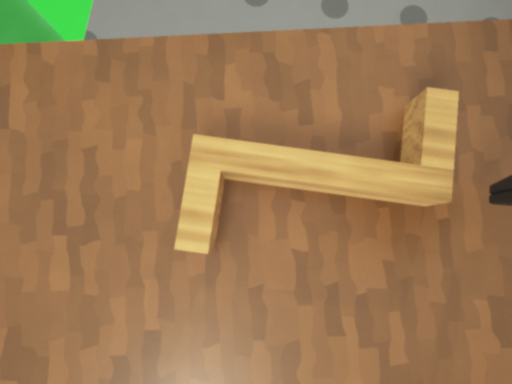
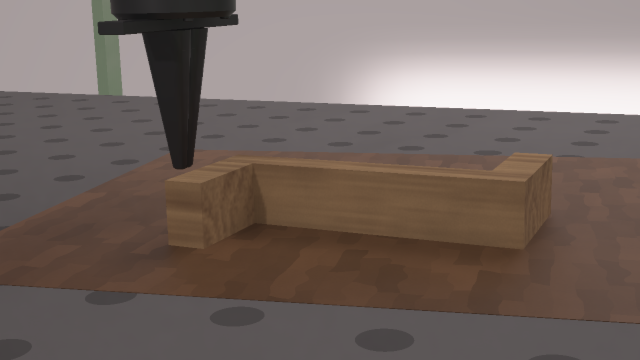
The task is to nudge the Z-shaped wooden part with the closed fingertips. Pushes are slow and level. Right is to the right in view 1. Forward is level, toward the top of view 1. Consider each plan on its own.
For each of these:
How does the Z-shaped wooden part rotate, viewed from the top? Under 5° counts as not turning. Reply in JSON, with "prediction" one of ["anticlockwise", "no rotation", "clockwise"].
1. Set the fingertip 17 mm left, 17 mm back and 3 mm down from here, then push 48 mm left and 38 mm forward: {"prediction": "anticlockwise"}
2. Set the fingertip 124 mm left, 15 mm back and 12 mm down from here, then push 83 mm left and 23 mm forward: {"prediction": "clockwise"}
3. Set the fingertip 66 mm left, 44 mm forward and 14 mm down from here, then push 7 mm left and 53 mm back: {"prediction": "clockwise"}
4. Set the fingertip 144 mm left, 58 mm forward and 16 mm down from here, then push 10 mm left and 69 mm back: {"prediction": "anticlockwise"}
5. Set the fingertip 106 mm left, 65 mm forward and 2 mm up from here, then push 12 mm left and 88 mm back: {"prediction": "anticlockwise"}
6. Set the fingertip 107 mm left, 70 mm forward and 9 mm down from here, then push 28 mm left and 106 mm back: {"prediction": "anticlockwise"}
